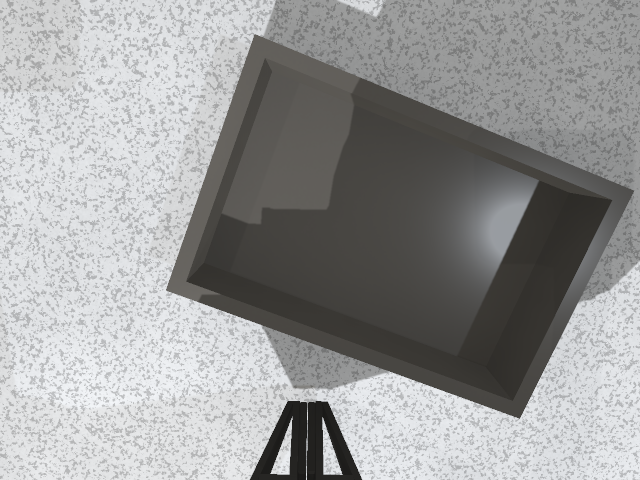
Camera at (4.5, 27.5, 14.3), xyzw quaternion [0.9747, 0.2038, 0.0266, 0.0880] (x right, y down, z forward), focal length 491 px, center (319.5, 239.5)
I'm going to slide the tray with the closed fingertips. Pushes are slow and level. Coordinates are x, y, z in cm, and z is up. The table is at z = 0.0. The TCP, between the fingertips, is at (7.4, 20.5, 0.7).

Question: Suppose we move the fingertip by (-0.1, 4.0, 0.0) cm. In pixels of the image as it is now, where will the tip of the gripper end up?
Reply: (360, 287)

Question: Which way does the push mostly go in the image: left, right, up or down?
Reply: up

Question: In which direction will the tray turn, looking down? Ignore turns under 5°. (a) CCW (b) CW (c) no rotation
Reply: c
